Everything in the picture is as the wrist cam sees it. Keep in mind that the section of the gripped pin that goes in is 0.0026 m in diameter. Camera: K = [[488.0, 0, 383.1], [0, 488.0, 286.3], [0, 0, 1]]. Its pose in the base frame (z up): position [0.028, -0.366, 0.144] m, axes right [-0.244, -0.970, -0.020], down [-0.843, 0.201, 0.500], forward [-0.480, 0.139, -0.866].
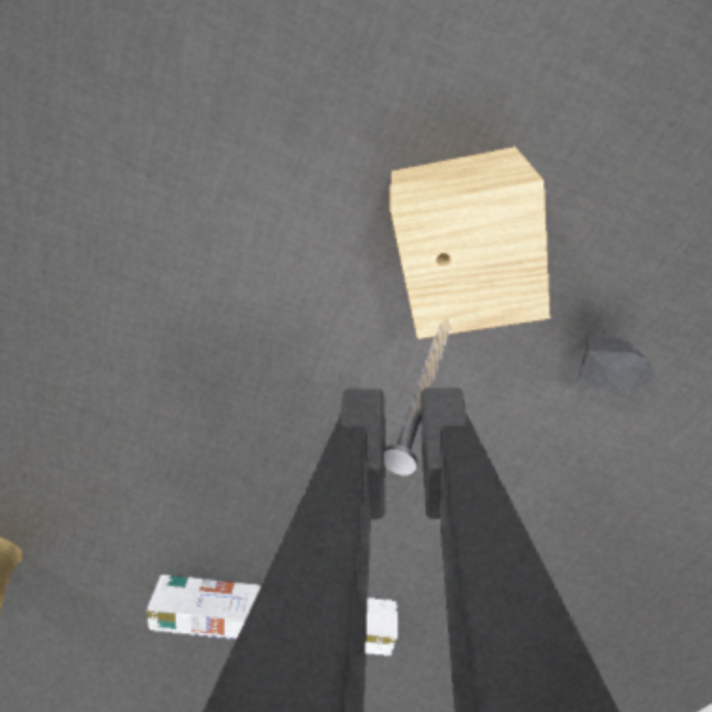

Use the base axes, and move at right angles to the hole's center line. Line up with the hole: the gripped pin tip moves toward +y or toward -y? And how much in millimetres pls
-y, 1.6 mm

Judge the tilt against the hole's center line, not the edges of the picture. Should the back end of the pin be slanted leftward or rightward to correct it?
It should be slanted rightward.

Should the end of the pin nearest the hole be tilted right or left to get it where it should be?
left

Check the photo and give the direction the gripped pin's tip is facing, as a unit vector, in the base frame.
[-0.04, -0.27, -0.96]

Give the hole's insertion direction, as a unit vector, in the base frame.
[0.00, 0.00, -1.00]

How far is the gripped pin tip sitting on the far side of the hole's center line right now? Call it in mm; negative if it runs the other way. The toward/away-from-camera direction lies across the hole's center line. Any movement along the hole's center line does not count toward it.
5.2

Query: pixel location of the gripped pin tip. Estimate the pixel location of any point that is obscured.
(448, 317)

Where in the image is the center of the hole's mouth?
(443, 259)

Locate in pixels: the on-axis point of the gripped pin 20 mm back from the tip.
(429, 373)

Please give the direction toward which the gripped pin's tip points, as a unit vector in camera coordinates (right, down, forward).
[0.29, -0.50, 0.82]

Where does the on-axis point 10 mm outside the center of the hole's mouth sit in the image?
(447, 278)

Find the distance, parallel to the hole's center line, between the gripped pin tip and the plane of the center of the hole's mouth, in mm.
18.9 mm

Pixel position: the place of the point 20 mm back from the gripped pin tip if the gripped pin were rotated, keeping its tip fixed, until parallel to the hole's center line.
(457, 374)

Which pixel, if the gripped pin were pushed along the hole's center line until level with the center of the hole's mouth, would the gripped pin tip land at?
(441, 277)
